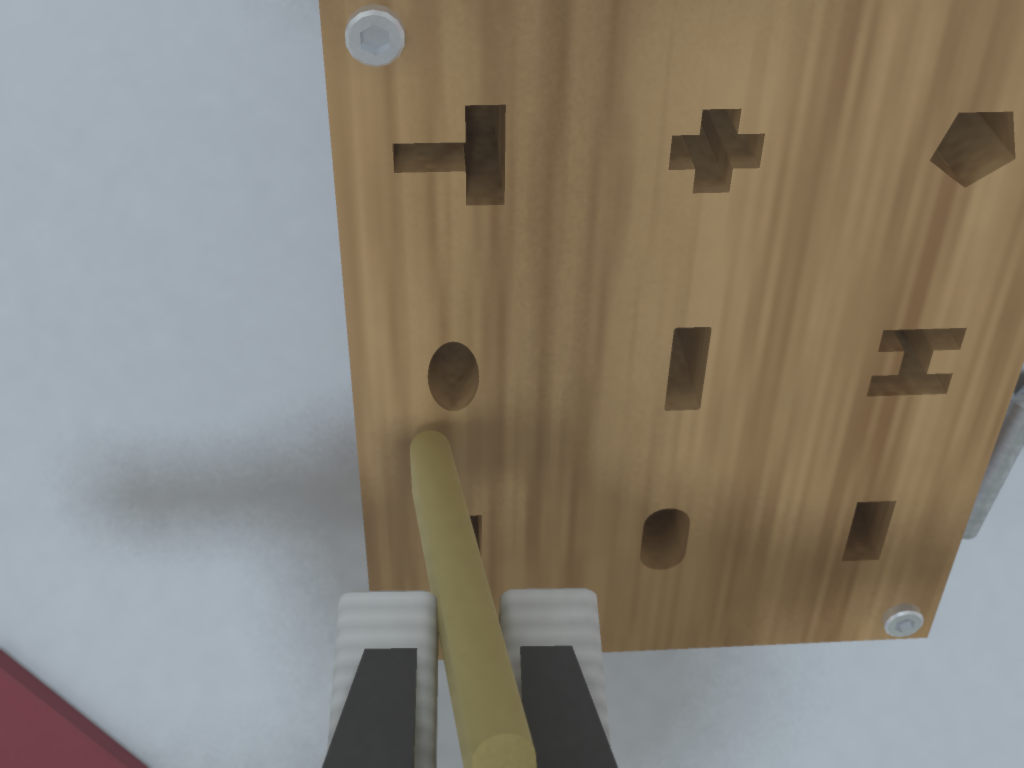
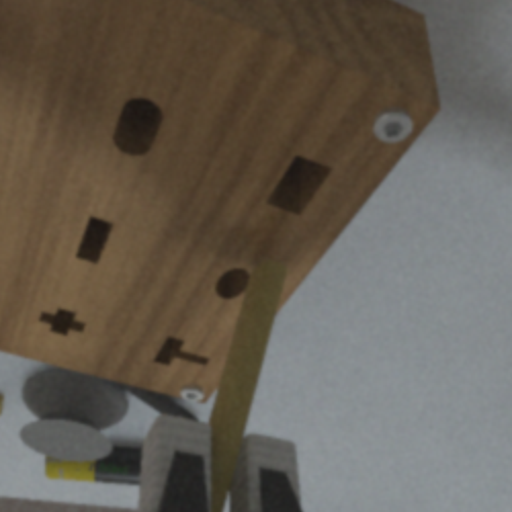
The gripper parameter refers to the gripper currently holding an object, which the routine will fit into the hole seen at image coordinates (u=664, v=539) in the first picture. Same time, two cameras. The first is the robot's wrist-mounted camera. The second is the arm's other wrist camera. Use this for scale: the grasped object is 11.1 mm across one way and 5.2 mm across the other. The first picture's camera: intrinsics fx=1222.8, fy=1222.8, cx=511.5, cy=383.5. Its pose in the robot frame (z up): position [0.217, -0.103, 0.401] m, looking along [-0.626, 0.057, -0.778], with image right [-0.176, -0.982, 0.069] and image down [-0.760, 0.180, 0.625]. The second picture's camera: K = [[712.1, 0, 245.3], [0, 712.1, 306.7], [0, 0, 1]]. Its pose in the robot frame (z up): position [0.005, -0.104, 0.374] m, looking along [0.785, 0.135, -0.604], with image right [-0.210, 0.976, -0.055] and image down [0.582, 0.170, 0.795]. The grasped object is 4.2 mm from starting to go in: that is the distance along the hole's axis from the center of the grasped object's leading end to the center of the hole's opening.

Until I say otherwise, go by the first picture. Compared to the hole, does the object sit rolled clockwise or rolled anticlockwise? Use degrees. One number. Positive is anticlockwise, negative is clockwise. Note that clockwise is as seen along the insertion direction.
0.0
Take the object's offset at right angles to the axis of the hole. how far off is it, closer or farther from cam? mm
closer, 23.4 mm
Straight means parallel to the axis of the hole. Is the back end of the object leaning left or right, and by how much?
Right, 7.3°
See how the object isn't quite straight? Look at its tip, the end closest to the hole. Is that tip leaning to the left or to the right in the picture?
Left
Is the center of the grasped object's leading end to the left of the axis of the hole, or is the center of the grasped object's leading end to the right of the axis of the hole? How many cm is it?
3.03 cm left
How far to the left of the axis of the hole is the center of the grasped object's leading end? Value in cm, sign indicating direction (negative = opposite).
3.03
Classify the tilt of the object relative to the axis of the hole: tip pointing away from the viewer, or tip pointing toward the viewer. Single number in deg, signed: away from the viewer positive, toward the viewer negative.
17.9
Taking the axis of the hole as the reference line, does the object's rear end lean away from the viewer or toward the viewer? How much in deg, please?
17.9° toward
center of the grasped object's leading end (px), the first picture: [431, 469]
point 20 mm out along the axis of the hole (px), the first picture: [690, 650]
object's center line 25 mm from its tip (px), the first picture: [451, 560]
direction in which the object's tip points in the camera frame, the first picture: [-0.15, -0.34, 0.93]
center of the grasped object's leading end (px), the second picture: [269, 271]
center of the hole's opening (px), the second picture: [137, 128]
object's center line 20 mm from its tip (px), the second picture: [242, 365]
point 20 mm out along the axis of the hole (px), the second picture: [117, 213]
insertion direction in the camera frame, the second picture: [0.06, -0.80, 0.60]
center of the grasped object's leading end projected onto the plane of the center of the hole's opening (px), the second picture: [269, 255]
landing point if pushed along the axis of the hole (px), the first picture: [430, 448]
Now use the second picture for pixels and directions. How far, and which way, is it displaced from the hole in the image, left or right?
26.7 mm right
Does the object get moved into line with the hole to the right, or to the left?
left
